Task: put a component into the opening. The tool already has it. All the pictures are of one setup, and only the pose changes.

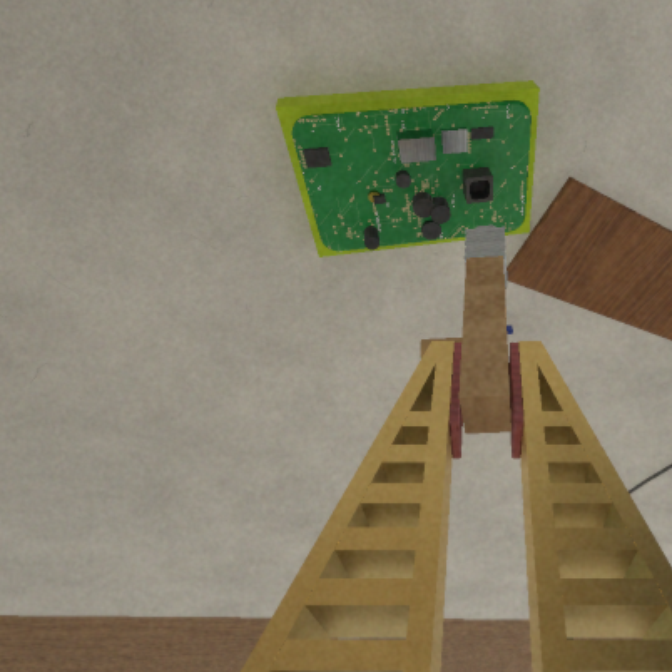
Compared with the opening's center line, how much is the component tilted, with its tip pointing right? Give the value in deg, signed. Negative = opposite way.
+11
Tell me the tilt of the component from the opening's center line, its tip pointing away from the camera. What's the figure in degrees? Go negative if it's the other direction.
+4
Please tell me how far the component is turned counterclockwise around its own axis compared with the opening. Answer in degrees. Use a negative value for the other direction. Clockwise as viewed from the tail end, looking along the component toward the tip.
+4
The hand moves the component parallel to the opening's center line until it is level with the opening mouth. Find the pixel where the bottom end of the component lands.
[470, 191]

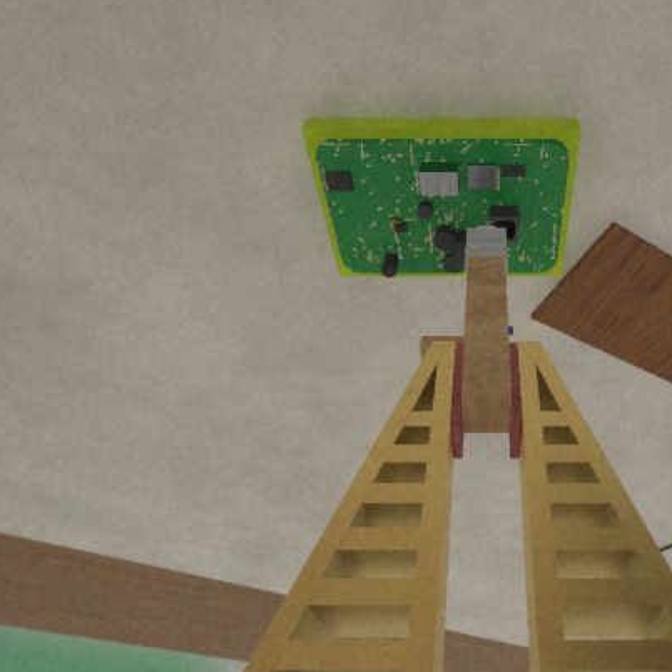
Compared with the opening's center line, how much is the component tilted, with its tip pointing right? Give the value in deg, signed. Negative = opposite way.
0
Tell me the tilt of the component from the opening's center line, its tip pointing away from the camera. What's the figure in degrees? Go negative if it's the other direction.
0
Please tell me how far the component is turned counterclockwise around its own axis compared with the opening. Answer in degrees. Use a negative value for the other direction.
0
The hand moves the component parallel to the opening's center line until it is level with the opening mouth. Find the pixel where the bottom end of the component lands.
[486, 221]

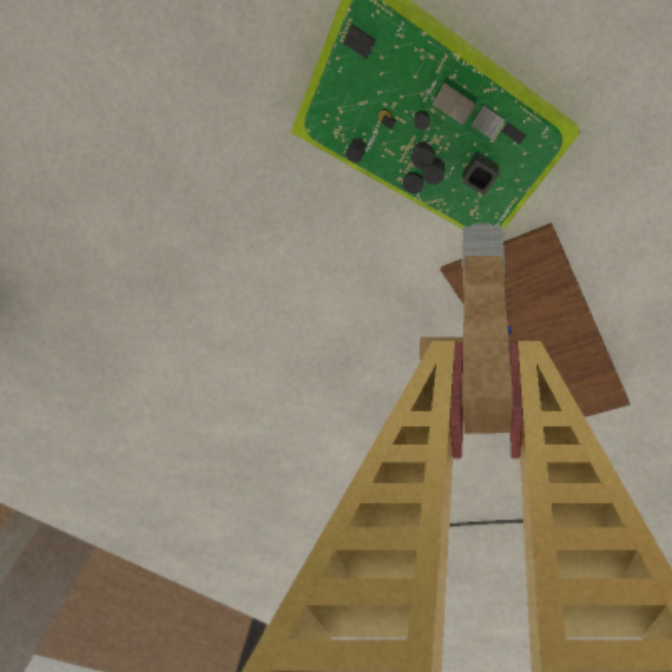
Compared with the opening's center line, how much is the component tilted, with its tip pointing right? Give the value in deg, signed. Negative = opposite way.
-1
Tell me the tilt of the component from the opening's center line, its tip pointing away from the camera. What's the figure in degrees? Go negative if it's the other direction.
-1
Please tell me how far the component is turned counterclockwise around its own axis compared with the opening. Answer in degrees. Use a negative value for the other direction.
+34
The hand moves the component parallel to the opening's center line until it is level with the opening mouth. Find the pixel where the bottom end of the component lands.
[482, 186]

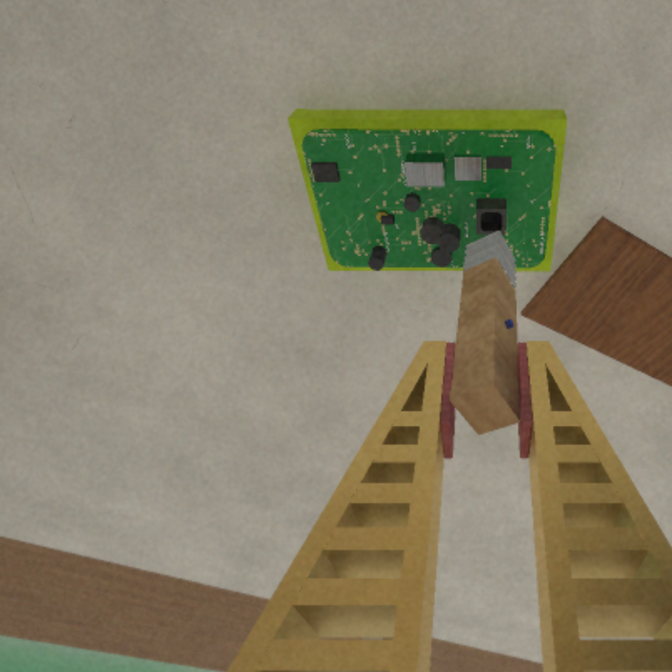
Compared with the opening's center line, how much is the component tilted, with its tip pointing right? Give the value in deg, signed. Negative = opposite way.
+1
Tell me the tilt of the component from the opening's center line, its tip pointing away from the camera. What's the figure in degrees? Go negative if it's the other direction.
+3
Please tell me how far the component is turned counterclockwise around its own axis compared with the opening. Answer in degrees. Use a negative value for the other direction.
+28
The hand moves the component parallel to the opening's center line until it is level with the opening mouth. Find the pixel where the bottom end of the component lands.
[491, 229]

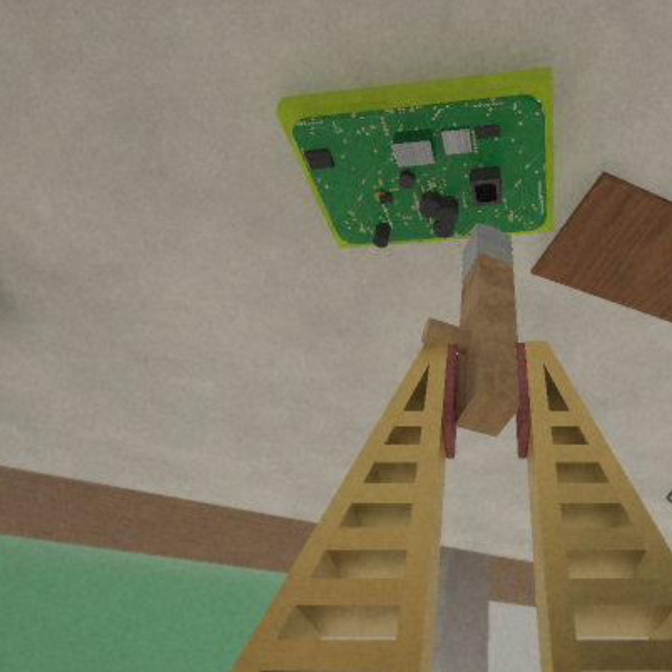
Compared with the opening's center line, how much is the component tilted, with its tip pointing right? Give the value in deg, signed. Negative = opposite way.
-1
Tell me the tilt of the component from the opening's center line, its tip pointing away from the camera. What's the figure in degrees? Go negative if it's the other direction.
+7
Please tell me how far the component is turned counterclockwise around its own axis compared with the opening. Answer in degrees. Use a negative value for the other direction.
-30
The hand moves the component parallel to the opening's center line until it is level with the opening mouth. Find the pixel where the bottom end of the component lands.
[487, 203]

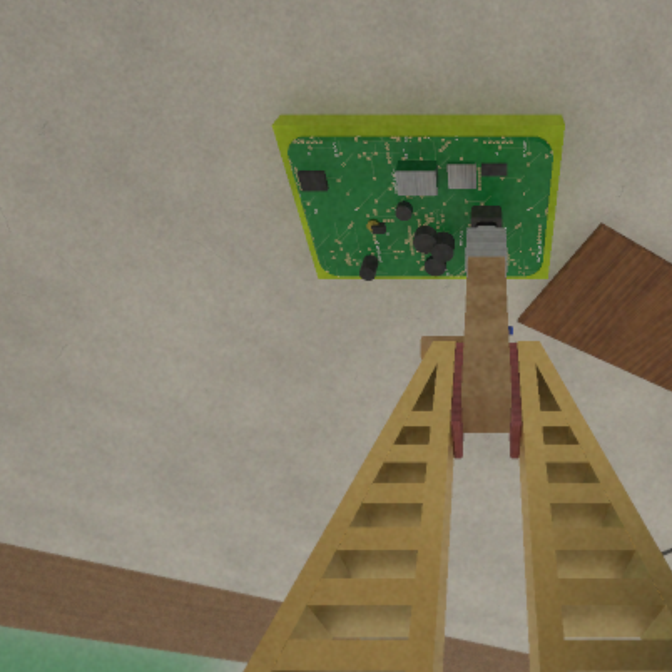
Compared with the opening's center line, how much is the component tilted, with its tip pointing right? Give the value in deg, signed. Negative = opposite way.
0
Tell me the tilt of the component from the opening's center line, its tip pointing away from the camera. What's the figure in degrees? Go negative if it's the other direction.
0
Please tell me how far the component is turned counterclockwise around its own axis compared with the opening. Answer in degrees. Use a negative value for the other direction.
0
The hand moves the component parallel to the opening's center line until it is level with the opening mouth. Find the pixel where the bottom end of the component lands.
[486, 231]

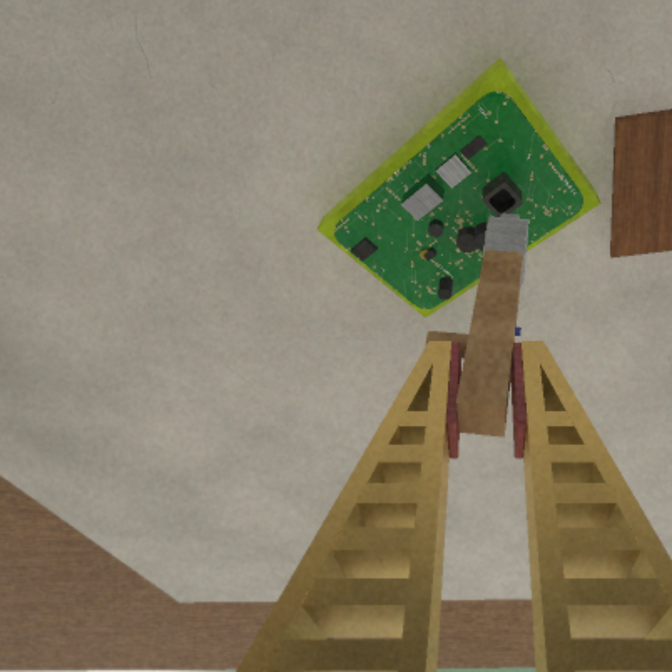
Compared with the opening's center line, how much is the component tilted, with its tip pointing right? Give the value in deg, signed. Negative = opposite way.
+7
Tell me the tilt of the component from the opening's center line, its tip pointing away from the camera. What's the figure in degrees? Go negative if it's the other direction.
-5
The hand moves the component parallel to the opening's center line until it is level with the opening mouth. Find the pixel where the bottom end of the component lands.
[508, 202]

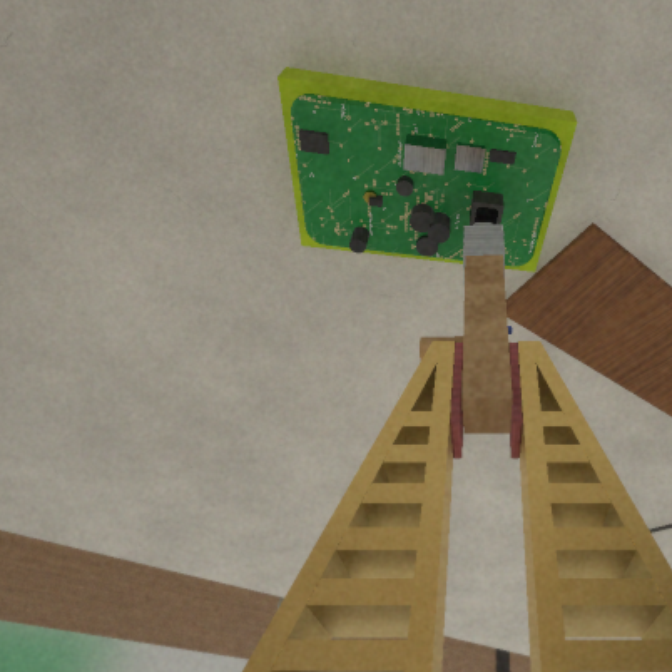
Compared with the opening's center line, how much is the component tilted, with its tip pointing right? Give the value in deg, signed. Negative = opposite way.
0
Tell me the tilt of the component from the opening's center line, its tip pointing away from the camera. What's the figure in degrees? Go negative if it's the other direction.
0
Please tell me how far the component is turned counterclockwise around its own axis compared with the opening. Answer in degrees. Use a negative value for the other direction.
+9
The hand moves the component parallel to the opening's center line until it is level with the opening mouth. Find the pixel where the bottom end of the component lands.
[483, 222]
